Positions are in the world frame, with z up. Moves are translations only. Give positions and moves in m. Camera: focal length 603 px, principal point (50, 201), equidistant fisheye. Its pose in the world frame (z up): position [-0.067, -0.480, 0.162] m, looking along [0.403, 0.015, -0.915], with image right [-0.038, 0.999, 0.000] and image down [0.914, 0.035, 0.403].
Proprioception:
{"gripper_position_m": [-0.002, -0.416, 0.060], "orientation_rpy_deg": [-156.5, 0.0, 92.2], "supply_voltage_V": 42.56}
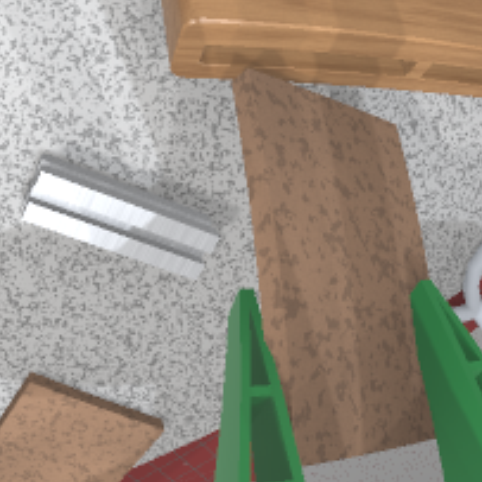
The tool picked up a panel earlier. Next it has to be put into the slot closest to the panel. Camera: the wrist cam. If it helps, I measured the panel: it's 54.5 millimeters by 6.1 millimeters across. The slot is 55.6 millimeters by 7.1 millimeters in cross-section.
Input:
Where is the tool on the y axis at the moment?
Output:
-0.416 m
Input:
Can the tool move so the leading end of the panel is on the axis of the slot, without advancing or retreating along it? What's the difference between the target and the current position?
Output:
[-0.007, -0.005, 0.007]
